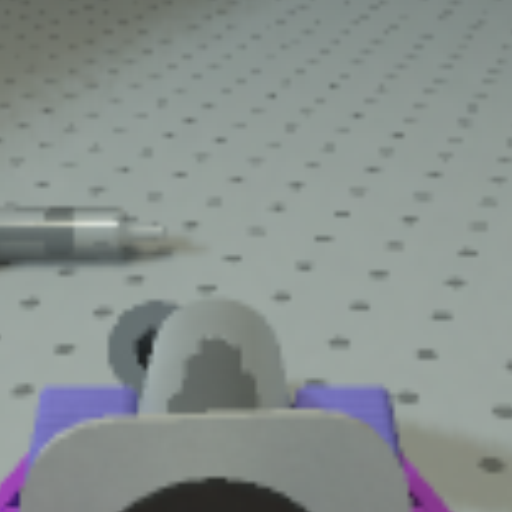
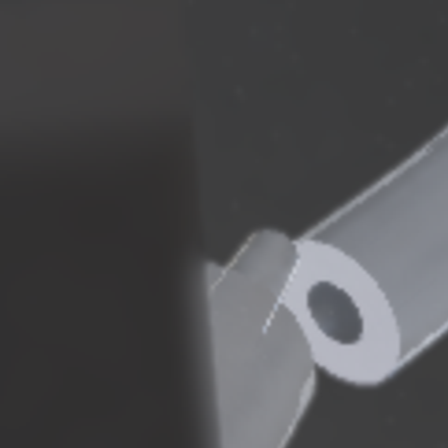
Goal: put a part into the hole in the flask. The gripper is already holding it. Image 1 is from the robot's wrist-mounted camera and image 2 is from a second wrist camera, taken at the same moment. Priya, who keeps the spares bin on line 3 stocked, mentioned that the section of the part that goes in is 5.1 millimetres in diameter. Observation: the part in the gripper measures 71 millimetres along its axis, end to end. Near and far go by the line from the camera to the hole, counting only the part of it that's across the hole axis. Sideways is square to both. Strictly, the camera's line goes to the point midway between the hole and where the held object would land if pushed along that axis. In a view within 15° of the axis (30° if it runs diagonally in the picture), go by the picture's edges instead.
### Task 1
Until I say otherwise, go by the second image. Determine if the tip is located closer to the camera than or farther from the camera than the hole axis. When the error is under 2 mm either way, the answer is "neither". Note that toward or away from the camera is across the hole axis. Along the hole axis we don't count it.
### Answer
closer
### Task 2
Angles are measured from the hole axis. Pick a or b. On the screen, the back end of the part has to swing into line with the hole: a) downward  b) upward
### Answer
b
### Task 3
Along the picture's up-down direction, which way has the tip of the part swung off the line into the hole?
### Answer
Upward
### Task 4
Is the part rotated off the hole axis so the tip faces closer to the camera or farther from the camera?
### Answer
farther
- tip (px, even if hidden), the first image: x=216, y=333
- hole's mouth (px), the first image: x=156, y=349
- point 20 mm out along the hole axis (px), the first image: x=142, y=328
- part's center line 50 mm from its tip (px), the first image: x=215, y=489
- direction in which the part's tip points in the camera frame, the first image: [-0.02, -0.23, 0.97]
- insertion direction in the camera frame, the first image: [0.01, 0.15, 0.99]
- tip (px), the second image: x=272, y=253
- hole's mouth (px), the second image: x=335, y=313
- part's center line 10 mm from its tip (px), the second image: x=223, y=332
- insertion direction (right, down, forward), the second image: [0.70, -0.50, 0.50]
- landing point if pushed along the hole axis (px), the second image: x=316, y=223
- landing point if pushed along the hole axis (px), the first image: x=217, y=338
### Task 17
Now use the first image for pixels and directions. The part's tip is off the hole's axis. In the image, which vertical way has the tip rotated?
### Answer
Up
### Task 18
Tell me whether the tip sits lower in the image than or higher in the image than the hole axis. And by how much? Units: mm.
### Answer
higher, 1.3 mm
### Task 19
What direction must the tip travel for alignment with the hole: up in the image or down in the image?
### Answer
down
